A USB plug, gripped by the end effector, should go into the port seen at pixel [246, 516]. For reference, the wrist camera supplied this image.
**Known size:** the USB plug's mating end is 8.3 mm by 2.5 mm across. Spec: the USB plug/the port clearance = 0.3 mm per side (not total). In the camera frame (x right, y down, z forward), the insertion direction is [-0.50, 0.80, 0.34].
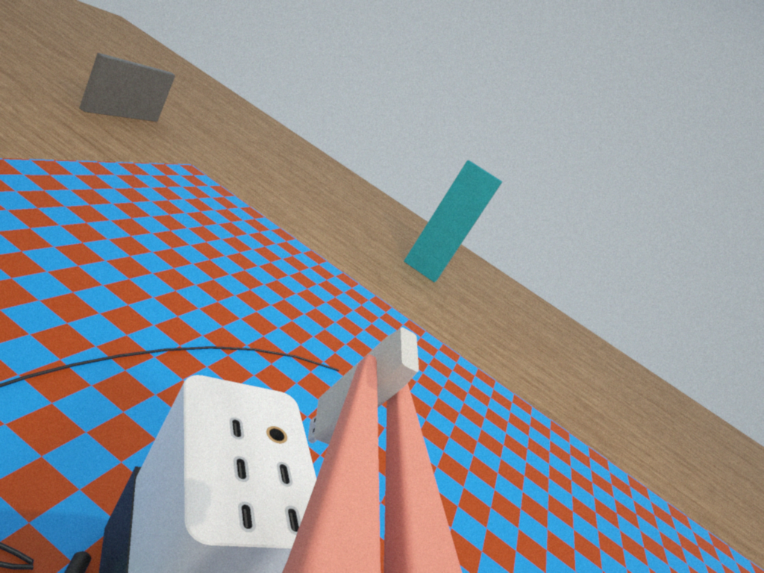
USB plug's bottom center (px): (312, 431)
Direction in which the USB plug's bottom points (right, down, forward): [-0.60, 0.60, 0.53]
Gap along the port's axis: 34.7 mm
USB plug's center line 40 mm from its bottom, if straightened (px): (375, 332)
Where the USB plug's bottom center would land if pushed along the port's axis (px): (264, 505)
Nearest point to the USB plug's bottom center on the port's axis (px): (294, 440)
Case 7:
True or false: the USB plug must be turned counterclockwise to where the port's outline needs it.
True
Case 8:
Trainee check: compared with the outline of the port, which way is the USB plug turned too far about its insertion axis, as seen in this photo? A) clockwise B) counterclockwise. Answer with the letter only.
A
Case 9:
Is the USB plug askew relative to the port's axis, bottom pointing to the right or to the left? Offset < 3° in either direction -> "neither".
Left
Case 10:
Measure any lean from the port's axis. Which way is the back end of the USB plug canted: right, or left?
It's canted right.
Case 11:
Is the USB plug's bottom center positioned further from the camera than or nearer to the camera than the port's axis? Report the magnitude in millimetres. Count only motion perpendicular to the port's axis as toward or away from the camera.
Further, 7.9 mm
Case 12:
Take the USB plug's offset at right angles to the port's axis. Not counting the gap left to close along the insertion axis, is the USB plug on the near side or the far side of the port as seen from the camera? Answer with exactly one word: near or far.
far
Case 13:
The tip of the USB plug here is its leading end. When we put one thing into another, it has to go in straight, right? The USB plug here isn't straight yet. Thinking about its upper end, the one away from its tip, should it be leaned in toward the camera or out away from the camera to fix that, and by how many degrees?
Out away from the camera, 12.5 degrees.
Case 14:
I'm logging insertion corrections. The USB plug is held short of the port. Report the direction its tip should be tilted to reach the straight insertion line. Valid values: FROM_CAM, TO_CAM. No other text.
TO_CAM
